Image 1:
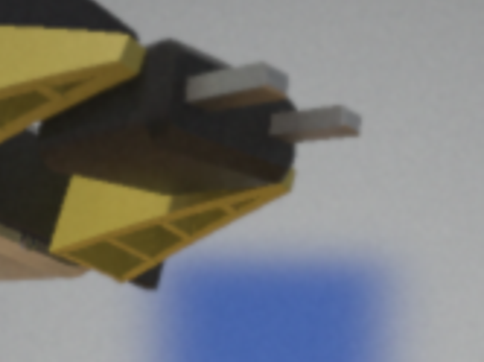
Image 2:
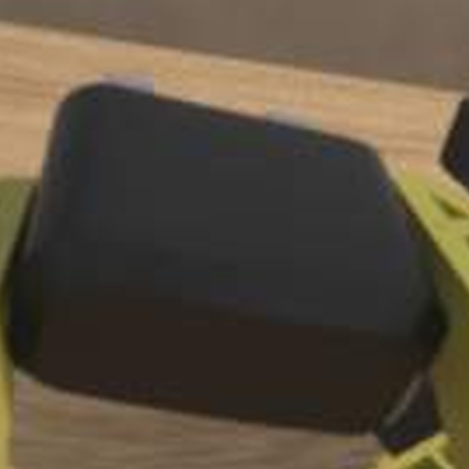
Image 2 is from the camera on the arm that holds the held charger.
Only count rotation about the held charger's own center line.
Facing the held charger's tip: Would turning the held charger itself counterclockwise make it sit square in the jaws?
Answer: no
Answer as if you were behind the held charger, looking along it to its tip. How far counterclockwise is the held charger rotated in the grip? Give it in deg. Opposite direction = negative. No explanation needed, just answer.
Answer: -15
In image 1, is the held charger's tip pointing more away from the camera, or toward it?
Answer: toward
